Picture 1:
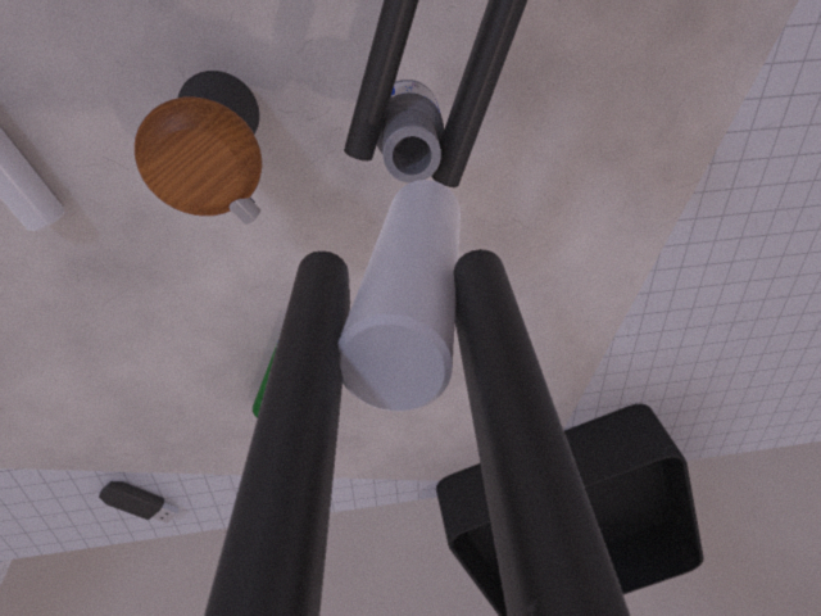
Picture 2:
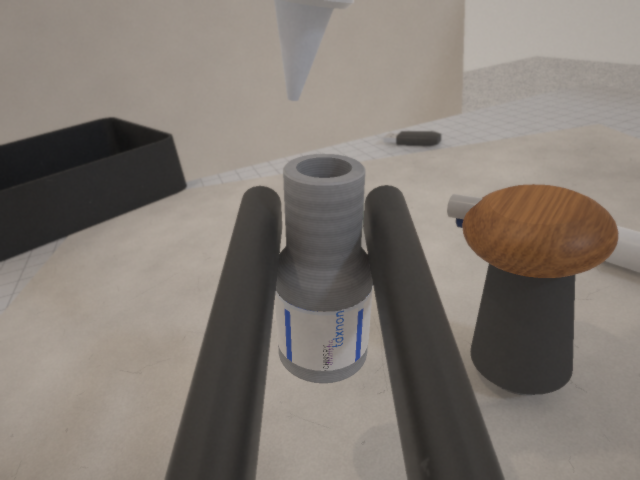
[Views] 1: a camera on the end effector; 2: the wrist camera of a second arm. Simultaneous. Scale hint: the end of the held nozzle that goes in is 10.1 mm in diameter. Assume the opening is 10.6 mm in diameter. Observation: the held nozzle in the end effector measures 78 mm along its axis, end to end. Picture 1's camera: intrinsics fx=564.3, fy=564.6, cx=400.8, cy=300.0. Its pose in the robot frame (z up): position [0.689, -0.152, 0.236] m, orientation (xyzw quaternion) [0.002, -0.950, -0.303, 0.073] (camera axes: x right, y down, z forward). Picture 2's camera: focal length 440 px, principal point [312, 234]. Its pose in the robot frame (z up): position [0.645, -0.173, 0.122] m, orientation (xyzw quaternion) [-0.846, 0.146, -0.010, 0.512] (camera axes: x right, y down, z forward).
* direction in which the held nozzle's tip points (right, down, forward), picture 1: [0.11, -0.47, 0.87]
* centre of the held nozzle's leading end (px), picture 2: [293, 99]
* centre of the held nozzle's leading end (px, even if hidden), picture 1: [429, 191]
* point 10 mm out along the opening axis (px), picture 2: [324, 113]
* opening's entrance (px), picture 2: [324, 167]
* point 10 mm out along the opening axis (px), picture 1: [413, 168]
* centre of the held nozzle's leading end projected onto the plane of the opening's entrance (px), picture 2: [294, 159]
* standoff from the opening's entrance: 11.6 mm
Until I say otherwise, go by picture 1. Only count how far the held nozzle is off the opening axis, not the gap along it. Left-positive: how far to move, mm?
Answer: 3.2 mm
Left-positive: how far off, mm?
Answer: -3.2 mm
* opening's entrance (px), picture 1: [411, 155]
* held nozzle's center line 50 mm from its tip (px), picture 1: [411, 277]
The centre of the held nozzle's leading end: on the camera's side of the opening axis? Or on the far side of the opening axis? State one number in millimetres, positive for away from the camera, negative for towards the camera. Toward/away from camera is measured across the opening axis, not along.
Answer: 6.2
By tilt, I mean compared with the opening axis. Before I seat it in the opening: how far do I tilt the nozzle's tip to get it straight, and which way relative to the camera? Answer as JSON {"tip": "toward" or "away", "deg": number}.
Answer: {"tip": "toward", "deg": 5}
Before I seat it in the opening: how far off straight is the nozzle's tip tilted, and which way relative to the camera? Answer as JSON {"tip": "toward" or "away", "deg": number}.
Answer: {"tip": "away", "deg": 5}
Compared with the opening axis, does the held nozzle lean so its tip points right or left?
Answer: right
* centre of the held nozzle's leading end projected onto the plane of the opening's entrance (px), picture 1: [427, 175]
